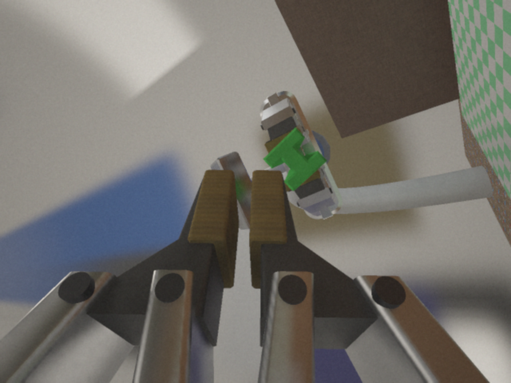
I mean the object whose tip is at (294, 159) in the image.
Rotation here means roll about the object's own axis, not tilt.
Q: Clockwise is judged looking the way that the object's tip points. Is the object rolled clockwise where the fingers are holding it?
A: Yes

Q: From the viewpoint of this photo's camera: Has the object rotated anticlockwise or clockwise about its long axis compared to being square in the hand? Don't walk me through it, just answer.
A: Anticlockwise

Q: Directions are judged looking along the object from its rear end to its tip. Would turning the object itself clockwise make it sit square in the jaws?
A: No

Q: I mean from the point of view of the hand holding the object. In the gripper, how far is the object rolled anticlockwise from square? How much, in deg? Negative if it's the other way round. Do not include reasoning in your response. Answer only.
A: -18
